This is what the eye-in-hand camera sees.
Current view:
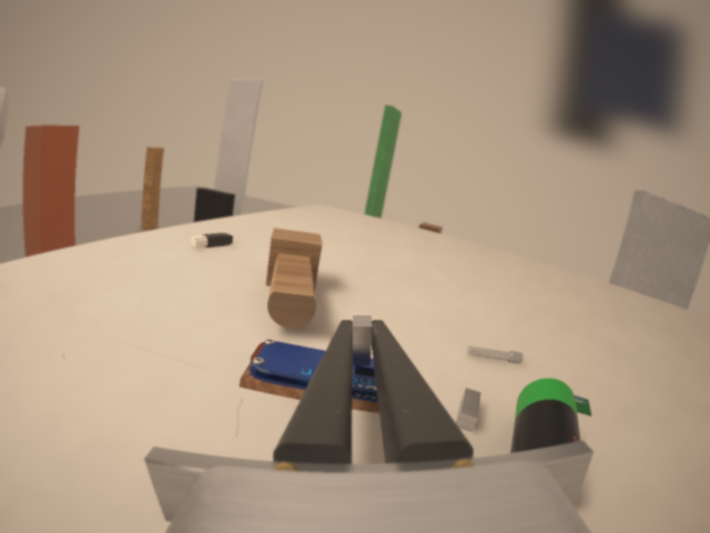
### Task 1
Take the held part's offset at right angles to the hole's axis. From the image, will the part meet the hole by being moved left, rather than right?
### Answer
No

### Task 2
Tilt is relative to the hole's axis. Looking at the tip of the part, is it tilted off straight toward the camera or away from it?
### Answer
Away

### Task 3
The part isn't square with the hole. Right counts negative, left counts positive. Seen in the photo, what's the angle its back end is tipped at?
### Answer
8°
